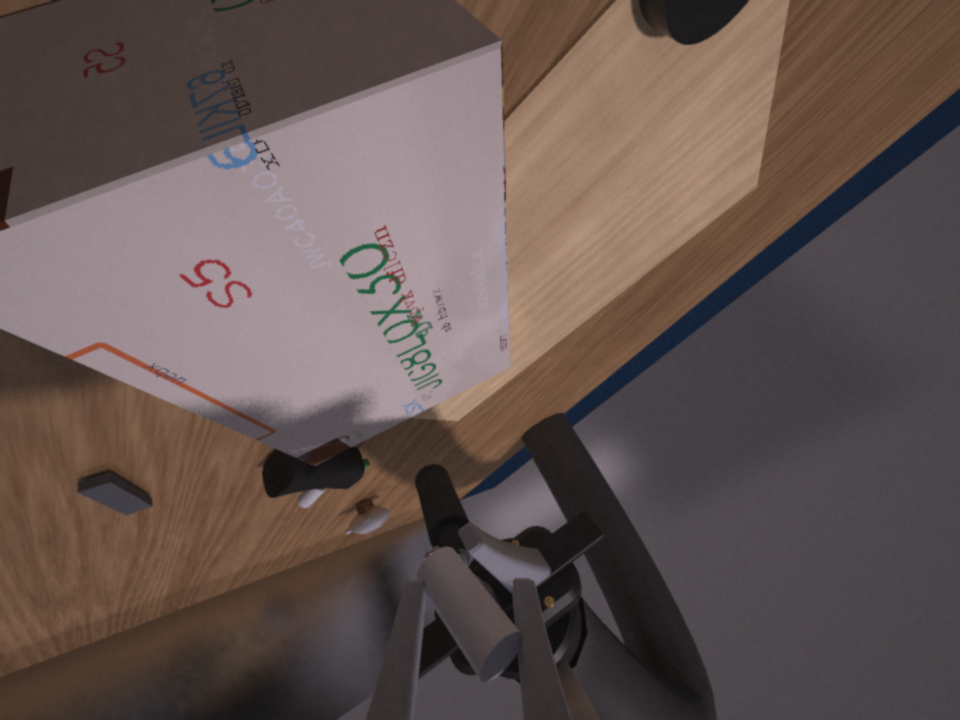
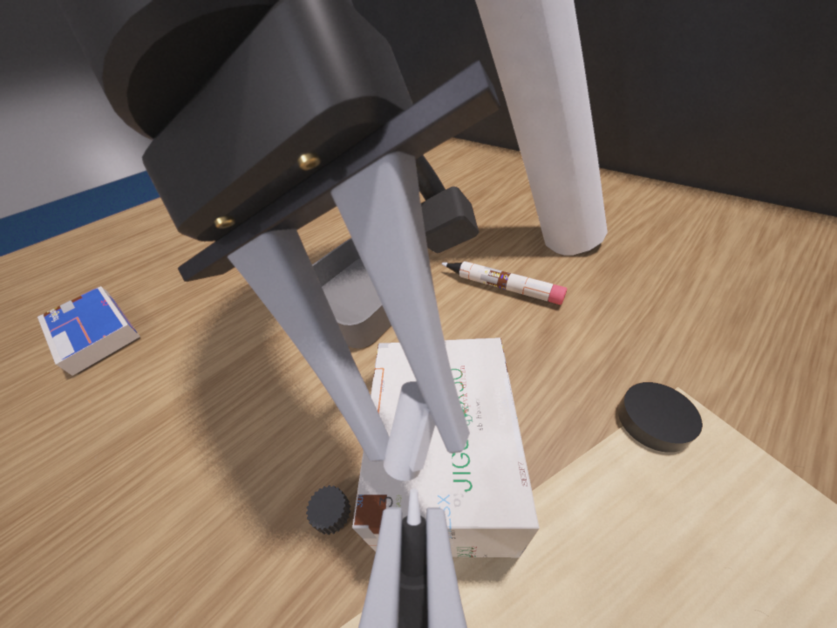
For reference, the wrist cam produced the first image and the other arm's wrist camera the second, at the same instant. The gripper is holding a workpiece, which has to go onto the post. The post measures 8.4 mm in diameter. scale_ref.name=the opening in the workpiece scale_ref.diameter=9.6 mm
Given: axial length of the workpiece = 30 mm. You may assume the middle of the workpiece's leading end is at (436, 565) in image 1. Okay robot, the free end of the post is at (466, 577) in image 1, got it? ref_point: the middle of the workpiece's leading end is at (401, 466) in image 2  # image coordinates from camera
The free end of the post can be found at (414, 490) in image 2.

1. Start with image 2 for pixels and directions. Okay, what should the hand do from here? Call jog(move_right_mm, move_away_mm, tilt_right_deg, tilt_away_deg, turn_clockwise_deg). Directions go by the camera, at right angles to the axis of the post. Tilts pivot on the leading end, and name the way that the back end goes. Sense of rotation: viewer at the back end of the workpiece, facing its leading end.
jog(4.0, -12.2, -12, 21, 0)
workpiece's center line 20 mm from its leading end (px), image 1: (476, 620)
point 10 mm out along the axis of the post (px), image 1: (474, 601)
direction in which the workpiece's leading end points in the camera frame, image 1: [-0.60, -0.32, 0.74]
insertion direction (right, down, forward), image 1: [-0.28, -0.15, 0.95]
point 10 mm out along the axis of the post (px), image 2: (414, 458)
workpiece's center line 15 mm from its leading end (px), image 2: (411, 431)
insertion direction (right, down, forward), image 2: [0.00, 1.00, -0.06]
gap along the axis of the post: 2.8 mm
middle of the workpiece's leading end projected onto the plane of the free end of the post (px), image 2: (401, 474)
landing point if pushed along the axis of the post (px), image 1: (434, 559)
